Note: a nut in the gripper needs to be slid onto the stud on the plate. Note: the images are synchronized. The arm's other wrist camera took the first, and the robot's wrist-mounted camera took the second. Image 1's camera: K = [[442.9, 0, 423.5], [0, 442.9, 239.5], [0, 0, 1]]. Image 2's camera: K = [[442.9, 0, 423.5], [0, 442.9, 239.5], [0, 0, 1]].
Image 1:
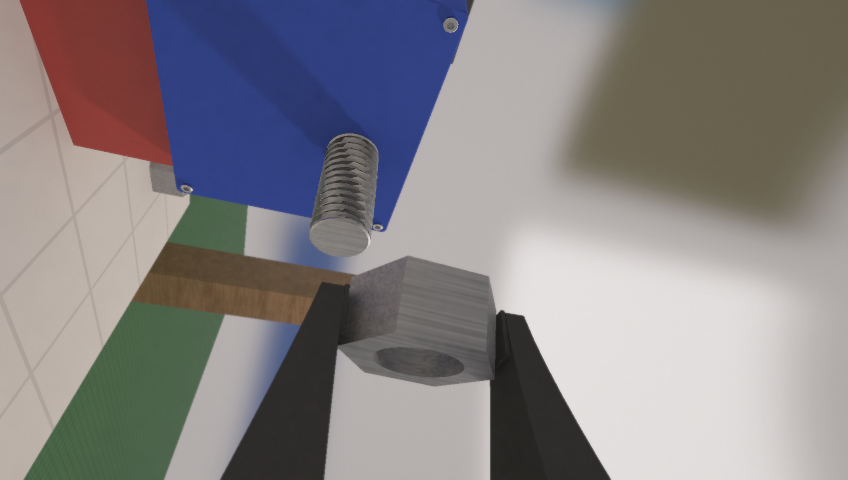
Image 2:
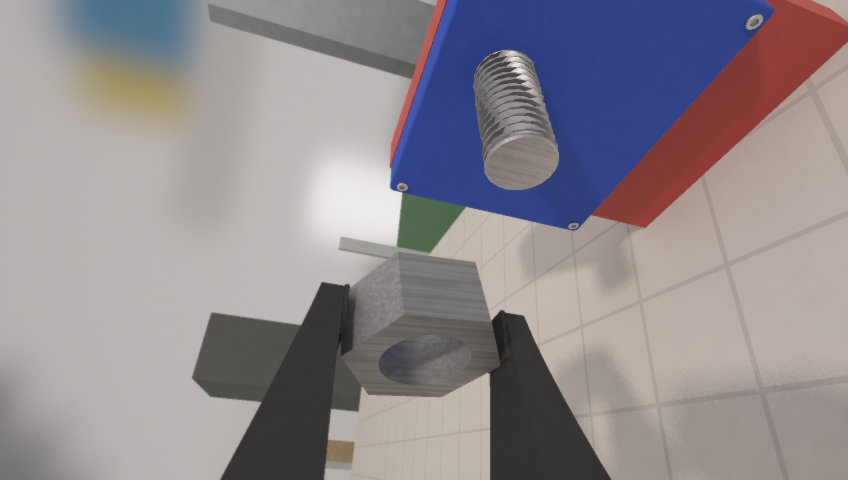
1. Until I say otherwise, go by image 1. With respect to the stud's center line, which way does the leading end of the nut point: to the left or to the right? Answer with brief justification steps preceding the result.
Leading end at (426, 294)
20 mm back along its center line: (418, 361)
If it were straight, that would be at (426, 359)
The difference has a component of 7.5 px to the left
At about 3.75 px/mm, that's 7.5 / 3.75 = 2.0 mm
Its back end leans asin(2.0 / 20) = 6° that way, so its leading end points to the right
=> right
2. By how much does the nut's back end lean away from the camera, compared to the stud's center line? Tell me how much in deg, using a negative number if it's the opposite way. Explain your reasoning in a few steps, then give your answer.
If it were straight, the nut would be seen about 58° from end-on
It's seen about 65° from end-on
Its back end leans 65 - 58 = 7° further from the camera, so its leading end points nearer to the camera
=> 7
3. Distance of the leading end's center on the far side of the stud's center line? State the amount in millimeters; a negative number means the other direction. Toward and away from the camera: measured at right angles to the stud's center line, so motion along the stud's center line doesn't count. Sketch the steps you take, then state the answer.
Image 1: leading end at (426, 294), stud at (339, 239)
Image 2: leading end at (417, 300), stud at (521, 165)
Let g be the gap along the axis, d the offset away from image 1's camera, and s the offset to the right in image 1
s ≈ 29.8 mm
In image 1 it looks 11.9 mm out along the axis: 0.79 g + 0.61 d - 0.07 s = 11.9
In image 2 it looks 31.6 mm out along the axis: 0.68 g - 0.66 d - 0.32 s = 31.6
Solving: g = 36.7 mm, d = -24.6 mm
=> -24.6
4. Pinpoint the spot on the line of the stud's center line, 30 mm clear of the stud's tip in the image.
(329, 309)
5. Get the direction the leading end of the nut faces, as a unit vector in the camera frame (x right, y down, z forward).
[0.12, -0.84, 0.53]
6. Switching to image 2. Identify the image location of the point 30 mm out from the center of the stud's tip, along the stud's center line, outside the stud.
(537, 239)
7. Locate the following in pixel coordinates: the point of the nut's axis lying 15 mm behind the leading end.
(422, 343)
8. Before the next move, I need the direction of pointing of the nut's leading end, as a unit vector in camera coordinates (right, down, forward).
[-0.12, -0.70, 0.71]
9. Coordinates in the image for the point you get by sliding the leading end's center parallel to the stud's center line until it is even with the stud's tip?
(418, 209)
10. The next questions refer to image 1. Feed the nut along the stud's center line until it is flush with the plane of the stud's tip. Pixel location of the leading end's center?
(426, 202)
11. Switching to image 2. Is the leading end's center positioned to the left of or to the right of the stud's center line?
left
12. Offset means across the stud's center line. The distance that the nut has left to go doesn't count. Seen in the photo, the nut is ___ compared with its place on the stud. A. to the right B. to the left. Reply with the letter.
B
